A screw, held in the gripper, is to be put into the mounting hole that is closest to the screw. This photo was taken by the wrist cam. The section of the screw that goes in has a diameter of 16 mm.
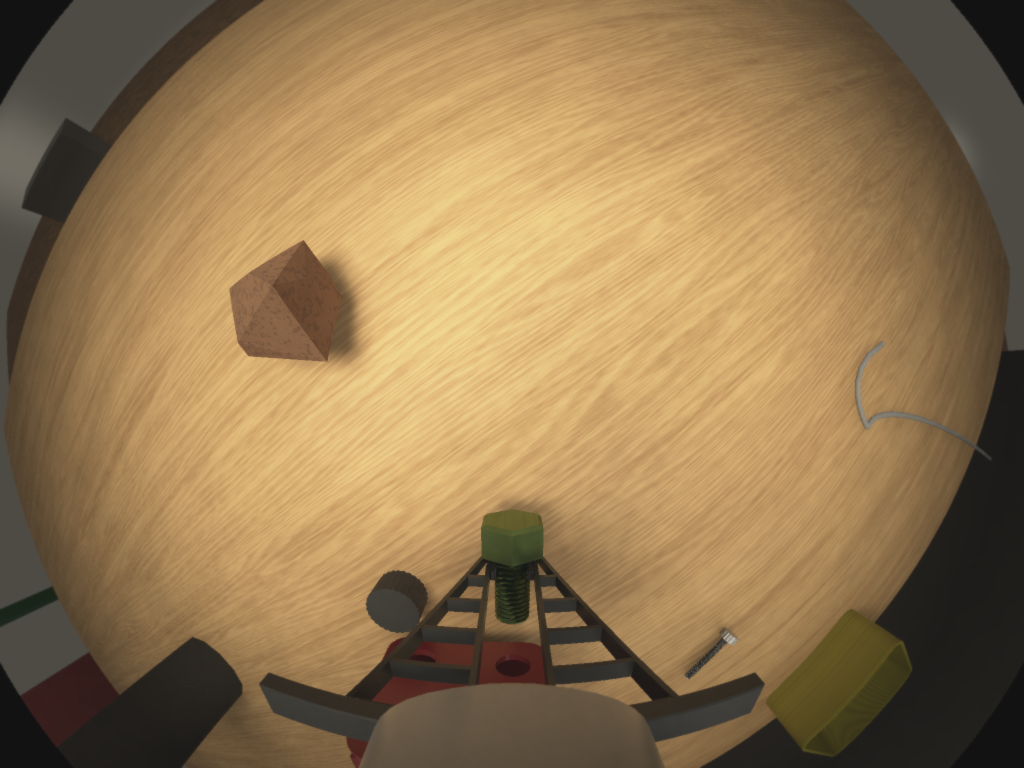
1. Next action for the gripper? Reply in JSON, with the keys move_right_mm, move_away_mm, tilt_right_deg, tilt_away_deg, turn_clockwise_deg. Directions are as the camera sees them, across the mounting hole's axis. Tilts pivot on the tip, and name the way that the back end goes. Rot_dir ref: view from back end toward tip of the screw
{"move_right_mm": 0.4, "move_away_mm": -0.4, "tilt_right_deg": 0, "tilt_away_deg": 0, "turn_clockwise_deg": 0}

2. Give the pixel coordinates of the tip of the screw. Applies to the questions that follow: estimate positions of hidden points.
[512, 615]

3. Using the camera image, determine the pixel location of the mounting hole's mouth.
[513, 665]

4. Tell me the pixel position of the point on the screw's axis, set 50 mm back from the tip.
[512, 519]

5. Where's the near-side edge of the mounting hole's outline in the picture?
[513, 676]

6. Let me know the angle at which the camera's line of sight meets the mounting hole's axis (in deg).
46 degrees

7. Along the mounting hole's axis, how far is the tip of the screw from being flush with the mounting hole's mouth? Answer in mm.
34 mm

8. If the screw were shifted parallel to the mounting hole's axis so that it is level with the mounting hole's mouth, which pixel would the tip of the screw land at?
[512, 664]
